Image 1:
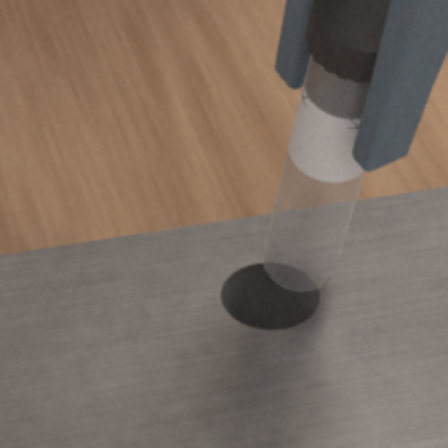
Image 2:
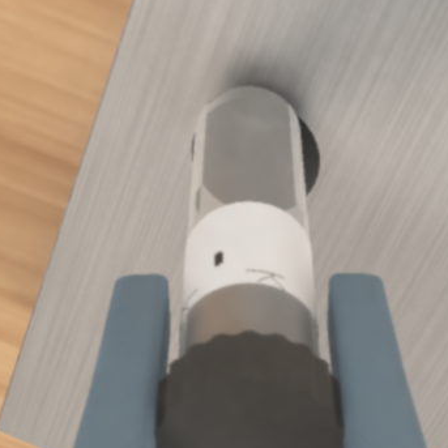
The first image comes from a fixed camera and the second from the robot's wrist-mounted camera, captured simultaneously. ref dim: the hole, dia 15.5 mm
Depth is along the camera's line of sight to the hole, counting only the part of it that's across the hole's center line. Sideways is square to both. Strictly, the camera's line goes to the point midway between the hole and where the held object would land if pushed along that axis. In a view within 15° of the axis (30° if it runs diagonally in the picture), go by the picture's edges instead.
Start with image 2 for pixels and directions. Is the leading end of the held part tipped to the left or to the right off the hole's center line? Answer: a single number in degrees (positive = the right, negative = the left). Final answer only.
-11
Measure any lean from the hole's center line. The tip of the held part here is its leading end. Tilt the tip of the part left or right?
Right
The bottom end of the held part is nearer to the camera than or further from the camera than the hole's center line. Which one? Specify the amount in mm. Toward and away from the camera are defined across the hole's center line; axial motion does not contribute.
Nearer, 4.9 mm
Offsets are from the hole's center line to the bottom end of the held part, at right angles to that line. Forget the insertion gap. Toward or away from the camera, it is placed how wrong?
Too much toward the camera
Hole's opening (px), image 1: (270, 295)
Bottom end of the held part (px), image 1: (298, 264)
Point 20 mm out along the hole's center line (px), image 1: (276, 196)
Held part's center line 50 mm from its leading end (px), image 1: (360, 34)
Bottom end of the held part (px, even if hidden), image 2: (247, 130)
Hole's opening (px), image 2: (255, 157)
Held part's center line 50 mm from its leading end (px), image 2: (249, 422)
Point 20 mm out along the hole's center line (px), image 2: (218, 245)
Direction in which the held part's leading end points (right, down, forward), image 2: [0.01, -0.56, 0.83]
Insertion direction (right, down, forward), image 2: [0.20, -0.54, 0.82]
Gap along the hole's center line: 3.6 mm
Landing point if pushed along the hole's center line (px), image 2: (253, 116)
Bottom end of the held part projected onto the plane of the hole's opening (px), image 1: (296, 282)
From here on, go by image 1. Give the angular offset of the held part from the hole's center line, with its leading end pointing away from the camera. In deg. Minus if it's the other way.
9
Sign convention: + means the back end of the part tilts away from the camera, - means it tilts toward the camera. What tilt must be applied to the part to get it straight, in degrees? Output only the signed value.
+9
